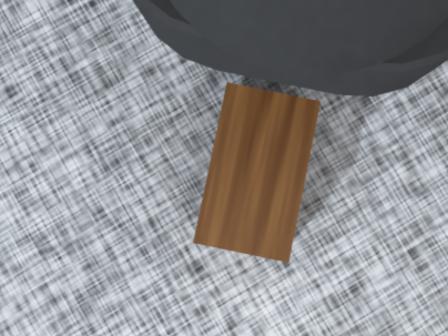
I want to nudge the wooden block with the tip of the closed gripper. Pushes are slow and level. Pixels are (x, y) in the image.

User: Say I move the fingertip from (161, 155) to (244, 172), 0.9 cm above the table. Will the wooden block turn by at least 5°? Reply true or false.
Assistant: false
